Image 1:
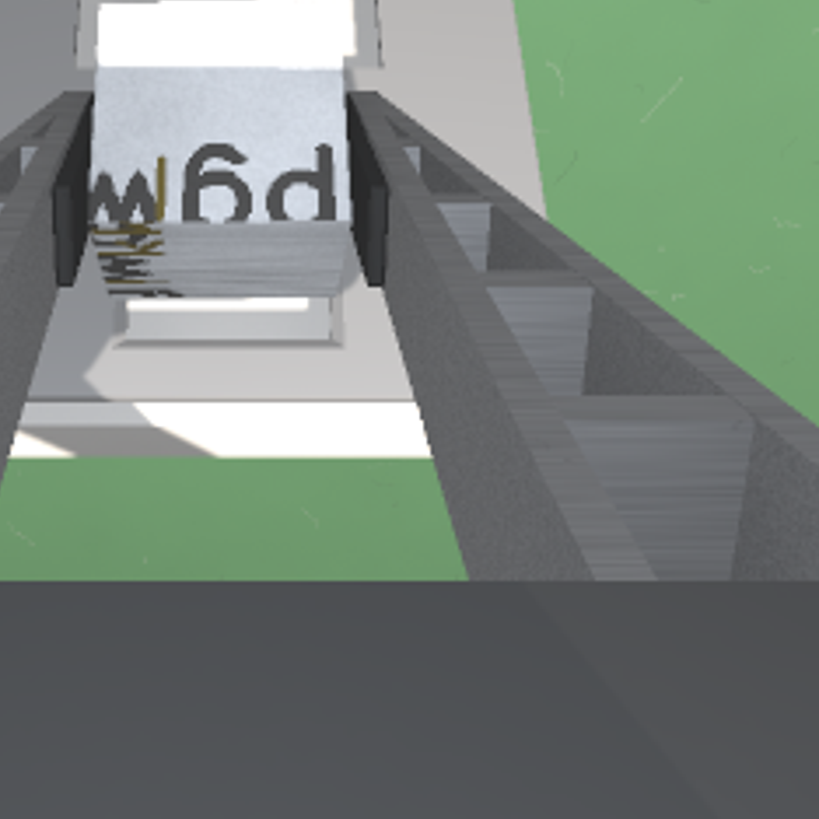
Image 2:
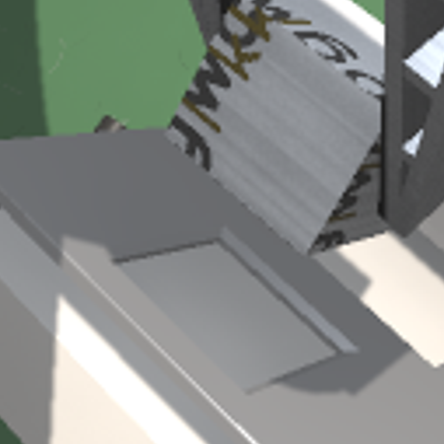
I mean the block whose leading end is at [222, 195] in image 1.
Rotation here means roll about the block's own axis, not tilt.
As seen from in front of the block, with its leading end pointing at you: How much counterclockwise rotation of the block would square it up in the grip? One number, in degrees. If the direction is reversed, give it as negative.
0
